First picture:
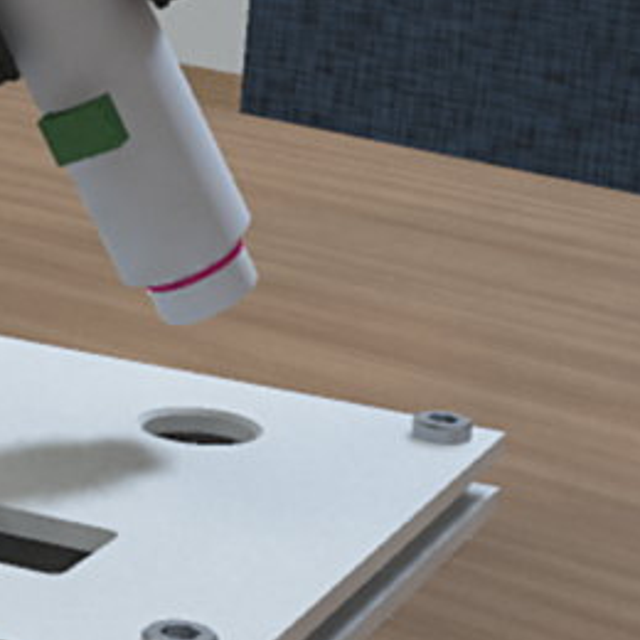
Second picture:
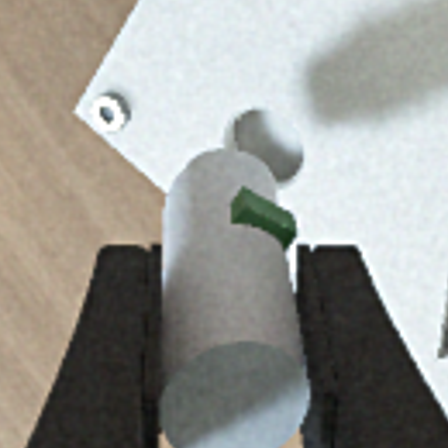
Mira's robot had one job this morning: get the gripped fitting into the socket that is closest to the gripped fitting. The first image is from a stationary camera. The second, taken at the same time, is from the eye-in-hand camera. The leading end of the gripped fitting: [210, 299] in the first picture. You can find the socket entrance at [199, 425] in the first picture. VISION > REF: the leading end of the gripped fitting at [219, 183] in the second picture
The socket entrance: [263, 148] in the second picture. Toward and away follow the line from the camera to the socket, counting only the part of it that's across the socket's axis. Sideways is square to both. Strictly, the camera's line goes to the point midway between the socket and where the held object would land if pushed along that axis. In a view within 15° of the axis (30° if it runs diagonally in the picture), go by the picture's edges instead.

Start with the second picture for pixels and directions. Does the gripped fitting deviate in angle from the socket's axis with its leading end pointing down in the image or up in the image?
Up
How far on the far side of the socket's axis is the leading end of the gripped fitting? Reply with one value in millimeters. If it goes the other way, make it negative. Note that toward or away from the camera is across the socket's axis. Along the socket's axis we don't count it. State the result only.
0
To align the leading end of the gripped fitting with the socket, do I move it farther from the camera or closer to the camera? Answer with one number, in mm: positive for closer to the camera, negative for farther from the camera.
0
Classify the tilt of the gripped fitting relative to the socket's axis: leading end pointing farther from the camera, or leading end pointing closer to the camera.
Farther
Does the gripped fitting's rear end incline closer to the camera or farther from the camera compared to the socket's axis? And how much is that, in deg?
Closer, 21°
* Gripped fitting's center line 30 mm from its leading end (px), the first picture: [88, 45]
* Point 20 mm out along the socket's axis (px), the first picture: [214, 242]
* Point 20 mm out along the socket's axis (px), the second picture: [198, 204]
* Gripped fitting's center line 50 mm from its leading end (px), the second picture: [234, 404]
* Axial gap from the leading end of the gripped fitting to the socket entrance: 14 mm
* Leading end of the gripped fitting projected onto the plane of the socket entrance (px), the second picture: [263, 145]
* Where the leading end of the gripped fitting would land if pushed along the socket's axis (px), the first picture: [200, 427]
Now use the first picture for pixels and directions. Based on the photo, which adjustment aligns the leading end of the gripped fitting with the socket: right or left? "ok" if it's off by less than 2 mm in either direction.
ok
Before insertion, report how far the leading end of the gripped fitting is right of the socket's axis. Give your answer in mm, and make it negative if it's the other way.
0
